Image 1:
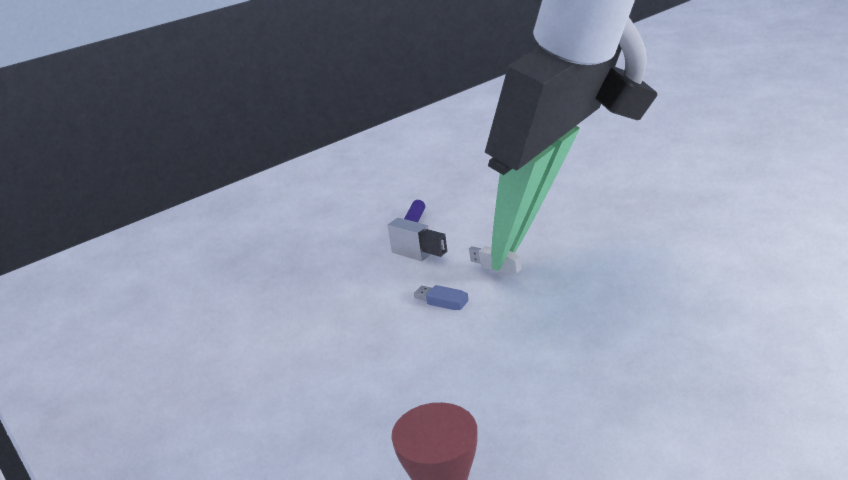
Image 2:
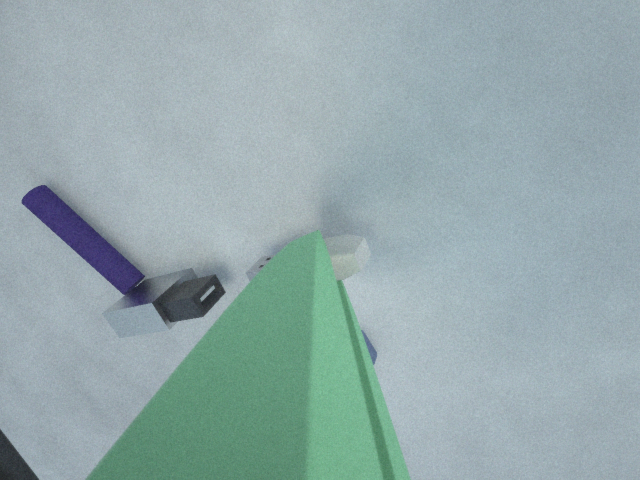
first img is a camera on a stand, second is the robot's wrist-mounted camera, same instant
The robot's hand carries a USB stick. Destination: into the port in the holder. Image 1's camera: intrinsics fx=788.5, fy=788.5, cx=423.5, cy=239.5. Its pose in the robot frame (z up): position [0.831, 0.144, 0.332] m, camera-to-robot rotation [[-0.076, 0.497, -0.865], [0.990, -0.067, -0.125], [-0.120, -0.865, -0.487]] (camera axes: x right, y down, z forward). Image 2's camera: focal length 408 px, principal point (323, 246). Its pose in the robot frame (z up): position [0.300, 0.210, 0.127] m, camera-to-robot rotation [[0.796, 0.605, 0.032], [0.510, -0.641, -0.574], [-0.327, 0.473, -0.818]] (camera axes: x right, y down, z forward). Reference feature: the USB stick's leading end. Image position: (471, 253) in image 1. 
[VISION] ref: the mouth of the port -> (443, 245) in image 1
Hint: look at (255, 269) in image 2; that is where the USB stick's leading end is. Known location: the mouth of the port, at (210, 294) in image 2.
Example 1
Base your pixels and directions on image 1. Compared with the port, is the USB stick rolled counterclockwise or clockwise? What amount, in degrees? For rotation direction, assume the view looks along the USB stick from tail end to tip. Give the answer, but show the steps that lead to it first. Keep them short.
Across its tip, its midline runs from (470, 247) to (472, 260)
Matched to the port, that would run from (470, 247) to (472, 260)
So it's rolled about 0°
Answer: 0°
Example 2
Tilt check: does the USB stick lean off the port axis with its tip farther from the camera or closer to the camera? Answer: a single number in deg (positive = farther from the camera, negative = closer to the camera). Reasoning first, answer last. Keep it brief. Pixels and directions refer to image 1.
If it were straight, the USB stick would be seen about 58° from end-on
It's seen about 54° from end-on
Its tail end leans 58 - 54 = 4° closer to the camera, so its tip points farther from the camera
Answer: +4
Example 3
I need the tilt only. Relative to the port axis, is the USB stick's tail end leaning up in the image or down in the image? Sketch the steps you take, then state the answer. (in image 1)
Tip at (471, 253)
30 mm back along its center line: (501, 261)
If it were straight, that would be at (502, 262)
The difference has a component of 1.2 px up in the image
At about 1.29 px/mm, that's 1.2 / 1.29 = 0.9 mm
Its tail end leans asin(0.9 / 30) = 2° that way, so its tip points down in the image
Answer: Up
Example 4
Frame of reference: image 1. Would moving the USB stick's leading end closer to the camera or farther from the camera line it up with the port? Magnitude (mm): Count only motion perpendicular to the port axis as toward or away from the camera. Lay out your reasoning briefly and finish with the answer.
Image 1: tip at (471, 253), port at (443, 245)
Image 2: tip at (255, 269), port at (210, 294)
Let g be the gap along the axis, d the offset away from image 1's camera, and s the offset downward in image 1
s ≈ 0.5 mm
In image 1 it looks 23.0 mm out along the axis: 0.83 g + 0.56 d = 23.0
In image 2 it looks -6.0 mm across the axis (down is positive): -0.98 d + 0.17 s = -6.0
Solving: g = 23.5 mm, d = 6.2 mm
Answer: Closer, 6.2 mm
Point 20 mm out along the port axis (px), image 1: (463, 251)
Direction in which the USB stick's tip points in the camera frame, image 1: [-0.75, -0.17, 0.64]
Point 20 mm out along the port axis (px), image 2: (248, 286)
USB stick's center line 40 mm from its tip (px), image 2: (348, 256)
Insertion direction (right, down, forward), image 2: [-0.86, 0.20, 0.46]
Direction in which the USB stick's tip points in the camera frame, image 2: [-0.85, 0.14, 0.50]
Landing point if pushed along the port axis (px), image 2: (210, 279)
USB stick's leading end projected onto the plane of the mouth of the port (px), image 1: (447, 247)
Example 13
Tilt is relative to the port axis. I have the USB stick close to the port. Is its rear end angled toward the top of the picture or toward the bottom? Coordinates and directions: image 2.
Bottom
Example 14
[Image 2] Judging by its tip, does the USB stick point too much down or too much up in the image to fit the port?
up
